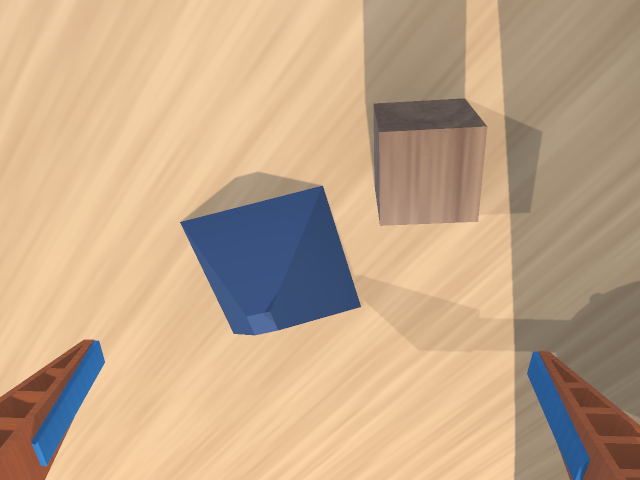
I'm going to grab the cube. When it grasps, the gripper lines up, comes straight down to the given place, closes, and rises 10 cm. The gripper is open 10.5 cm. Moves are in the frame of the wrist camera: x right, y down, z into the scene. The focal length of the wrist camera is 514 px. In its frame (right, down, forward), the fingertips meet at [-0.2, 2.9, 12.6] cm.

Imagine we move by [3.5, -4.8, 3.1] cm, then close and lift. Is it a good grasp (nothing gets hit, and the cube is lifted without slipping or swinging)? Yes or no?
Yes

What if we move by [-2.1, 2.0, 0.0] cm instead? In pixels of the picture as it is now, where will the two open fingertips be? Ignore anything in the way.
[17, 431] and [442, 445]

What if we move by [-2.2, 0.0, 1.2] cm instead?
[42, 341] and [429, 351]

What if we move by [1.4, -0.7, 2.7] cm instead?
[188, 307] and [540, 315]

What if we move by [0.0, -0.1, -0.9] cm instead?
[86, 352] and [545, 364]

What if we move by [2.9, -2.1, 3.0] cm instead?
[237, 261] and [583, 268]

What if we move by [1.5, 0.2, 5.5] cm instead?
[209, 323] and [507, 330]

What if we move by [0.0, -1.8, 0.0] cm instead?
[102, 279] and [529, 289]
